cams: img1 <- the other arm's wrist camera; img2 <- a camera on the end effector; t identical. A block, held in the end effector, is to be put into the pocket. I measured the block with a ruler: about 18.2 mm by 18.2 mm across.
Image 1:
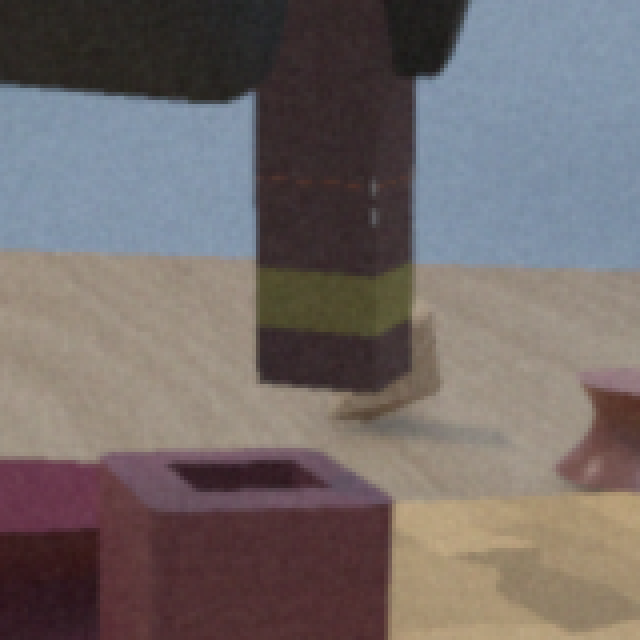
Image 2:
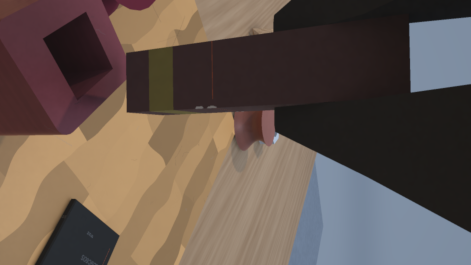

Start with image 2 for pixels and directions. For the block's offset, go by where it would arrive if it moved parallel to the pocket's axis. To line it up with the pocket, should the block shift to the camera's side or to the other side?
the camera's side
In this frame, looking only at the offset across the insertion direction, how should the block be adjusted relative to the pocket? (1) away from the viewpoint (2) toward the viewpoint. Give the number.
2
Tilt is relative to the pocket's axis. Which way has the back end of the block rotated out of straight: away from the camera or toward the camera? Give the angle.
Toward the camera, 3°
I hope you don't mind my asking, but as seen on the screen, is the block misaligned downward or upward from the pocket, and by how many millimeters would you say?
Downward, 11 mm
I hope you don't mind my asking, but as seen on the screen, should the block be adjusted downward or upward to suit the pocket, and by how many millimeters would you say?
Upward, 11 mm
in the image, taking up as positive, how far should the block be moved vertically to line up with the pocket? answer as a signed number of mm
+11 mm
